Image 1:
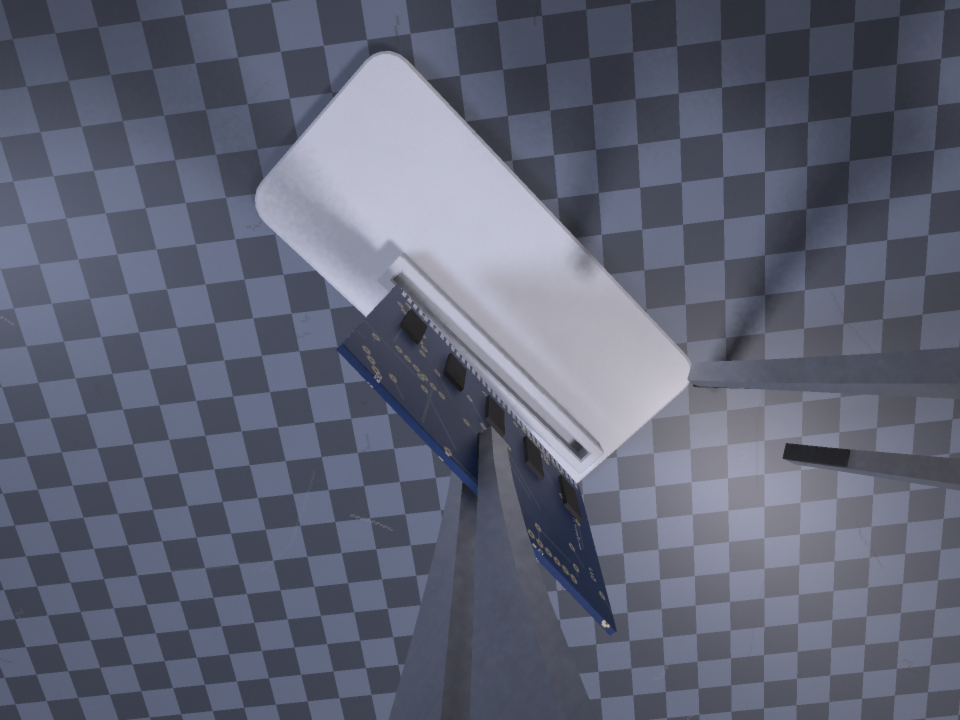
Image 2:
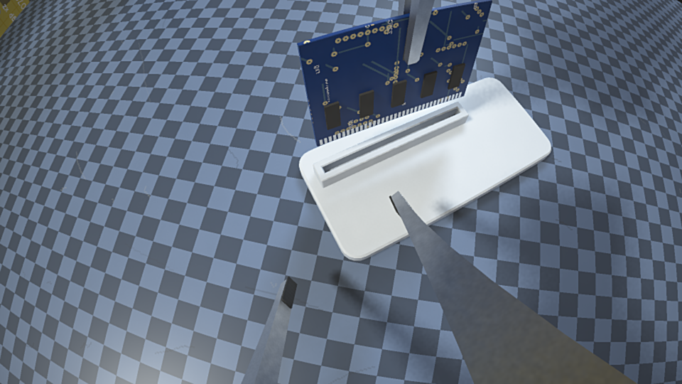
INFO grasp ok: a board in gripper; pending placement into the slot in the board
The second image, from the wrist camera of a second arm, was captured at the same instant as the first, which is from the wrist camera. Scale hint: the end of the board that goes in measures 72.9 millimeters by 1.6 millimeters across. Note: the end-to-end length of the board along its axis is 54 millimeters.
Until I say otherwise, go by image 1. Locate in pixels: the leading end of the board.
(490, 391)

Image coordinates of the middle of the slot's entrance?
(494, 370)

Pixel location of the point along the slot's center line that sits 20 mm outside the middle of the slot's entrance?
(496, 392)

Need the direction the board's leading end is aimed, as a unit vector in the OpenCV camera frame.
[0.03, -0.30, 0.95]

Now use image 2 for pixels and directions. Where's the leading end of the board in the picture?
(395, 117)

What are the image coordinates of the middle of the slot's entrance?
(396, 136)

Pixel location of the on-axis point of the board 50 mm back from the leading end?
(404, 24)

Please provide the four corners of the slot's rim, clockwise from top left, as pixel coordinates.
(322, 166), (457, 107), (460, 112), (325, 172)

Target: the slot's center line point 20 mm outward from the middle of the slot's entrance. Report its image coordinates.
(401, 110)

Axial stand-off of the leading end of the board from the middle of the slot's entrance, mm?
12.1 mm

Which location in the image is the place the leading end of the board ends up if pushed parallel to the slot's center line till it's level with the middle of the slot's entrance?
(392, 133)

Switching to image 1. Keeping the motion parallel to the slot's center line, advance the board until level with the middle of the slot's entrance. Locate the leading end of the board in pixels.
(489, 378)

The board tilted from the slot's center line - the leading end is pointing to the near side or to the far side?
Near side

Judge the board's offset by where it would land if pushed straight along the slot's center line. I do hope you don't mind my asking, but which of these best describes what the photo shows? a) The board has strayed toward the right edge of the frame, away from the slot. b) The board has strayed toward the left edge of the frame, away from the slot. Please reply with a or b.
b

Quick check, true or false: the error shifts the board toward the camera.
False

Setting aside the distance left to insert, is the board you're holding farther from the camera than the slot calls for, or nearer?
Farther

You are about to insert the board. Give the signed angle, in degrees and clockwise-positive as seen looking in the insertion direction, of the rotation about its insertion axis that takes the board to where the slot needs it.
-5°

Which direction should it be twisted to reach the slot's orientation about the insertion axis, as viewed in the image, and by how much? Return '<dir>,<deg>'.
counterclockwise,5

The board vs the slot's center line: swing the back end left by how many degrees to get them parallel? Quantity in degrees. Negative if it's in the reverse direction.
-2
